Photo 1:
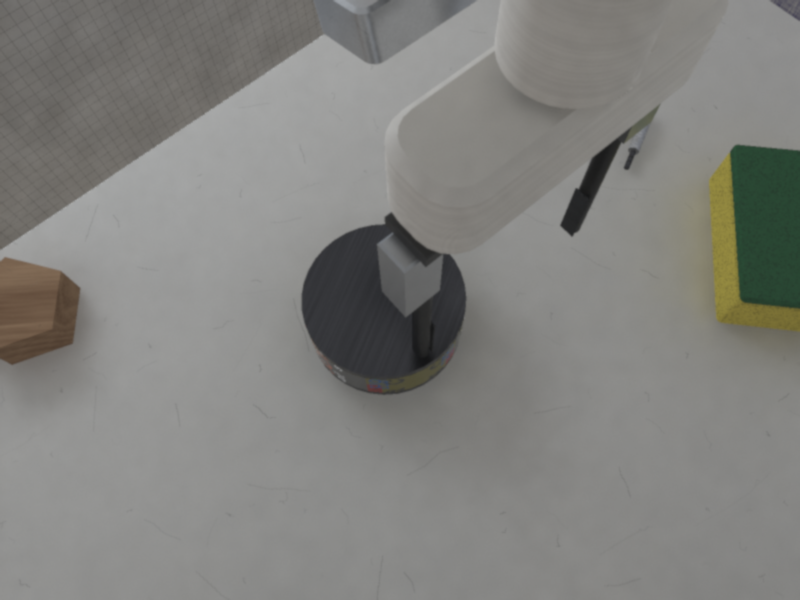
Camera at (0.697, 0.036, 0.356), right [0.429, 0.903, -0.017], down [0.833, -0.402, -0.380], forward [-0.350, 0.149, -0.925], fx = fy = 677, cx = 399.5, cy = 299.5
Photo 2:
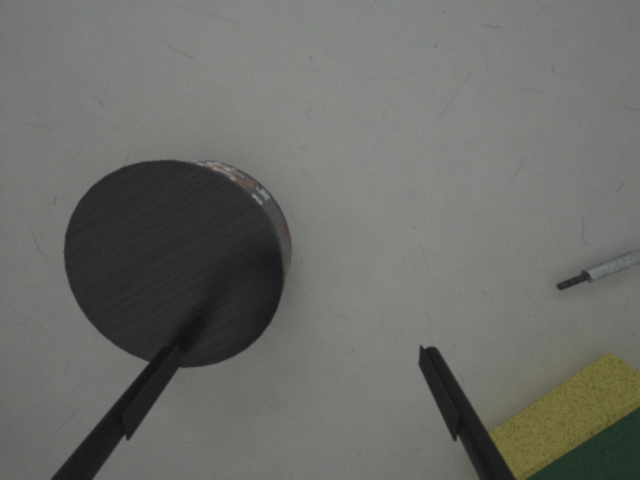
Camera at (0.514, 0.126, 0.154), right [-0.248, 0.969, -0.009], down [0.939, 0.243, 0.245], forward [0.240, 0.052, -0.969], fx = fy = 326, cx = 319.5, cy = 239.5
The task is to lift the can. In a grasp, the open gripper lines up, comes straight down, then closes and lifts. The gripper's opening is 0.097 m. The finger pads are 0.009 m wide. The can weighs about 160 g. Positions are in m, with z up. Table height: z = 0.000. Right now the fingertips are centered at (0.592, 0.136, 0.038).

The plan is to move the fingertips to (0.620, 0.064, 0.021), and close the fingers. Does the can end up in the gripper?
No.

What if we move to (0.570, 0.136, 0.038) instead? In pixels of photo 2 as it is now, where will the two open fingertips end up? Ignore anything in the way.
(188, 307) and (437, 307)

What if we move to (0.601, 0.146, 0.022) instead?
(212, 357) and (423, 357)

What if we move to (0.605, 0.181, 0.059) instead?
(273, 449) and (545, 450)
